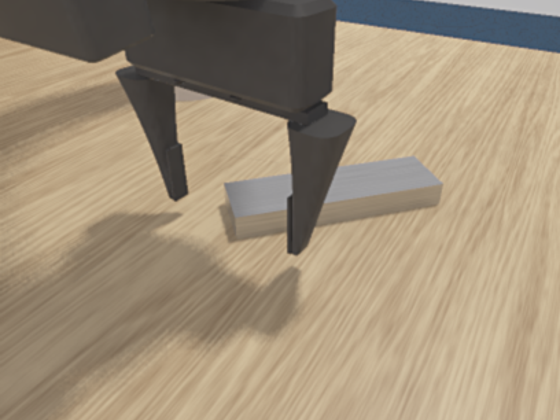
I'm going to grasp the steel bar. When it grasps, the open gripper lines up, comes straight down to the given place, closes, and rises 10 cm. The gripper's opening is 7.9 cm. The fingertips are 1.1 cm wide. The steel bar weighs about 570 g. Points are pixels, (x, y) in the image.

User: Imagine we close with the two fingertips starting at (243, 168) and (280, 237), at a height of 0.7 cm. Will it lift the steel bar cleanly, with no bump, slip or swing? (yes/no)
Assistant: no
